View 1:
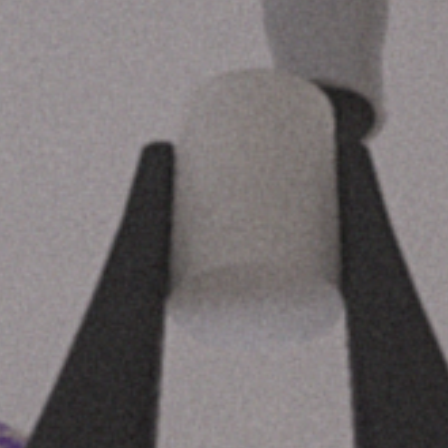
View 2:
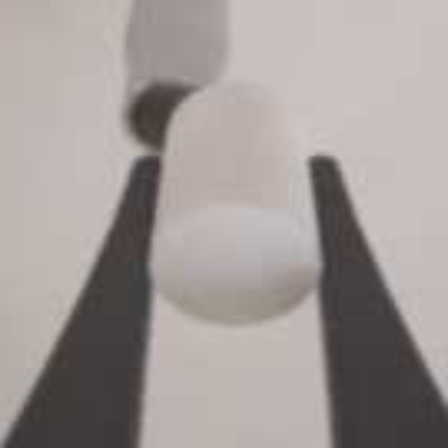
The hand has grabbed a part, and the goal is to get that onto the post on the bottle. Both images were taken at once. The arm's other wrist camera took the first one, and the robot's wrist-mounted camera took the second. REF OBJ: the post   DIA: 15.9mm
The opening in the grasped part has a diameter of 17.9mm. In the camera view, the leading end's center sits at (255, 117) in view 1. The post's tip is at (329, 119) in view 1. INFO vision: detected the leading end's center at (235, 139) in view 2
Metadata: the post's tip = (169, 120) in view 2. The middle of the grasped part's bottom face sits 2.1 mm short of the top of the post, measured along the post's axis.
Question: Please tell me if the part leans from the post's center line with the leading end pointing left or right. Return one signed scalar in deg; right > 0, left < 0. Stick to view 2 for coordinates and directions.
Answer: 1.2

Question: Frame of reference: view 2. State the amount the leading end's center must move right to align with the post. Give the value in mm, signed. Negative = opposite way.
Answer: -10.3

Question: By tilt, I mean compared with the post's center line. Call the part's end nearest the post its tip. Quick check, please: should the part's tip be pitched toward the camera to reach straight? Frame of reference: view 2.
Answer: Yes

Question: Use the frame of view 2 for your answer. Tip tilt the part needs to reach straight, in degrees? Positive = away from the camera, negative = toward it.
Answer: -3.8°

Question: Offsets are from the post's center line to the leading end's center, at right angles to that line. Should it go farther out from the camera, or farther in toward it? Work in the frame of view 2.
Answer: Farther in toward the camera, 1.8 mm.

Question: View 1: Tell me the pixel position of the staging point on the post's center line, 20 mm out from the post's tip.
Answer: (333, 236)

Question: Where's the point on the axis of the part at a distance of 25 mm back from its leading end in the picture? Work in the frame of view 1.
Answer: (255, 278)

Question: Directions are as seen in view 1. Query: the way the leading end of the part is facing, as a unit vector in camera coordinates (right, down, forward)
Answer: [0.00, -0.76, 0.65]

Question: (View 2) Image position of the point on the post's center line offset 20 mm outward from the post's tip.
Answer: (161, 207)

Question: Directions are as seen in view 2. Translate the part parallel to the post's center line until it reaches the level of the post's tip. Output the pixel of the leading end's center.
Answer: (235, 131)

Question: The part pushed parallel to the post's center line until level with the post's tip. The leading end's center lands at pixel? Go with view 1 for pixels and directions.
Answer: (255, 106)

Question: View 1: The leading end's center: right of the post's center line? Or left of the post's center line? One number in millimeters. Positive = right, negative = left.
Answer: -10.2

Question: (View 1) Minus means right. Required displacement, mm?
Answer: -10.2 mm
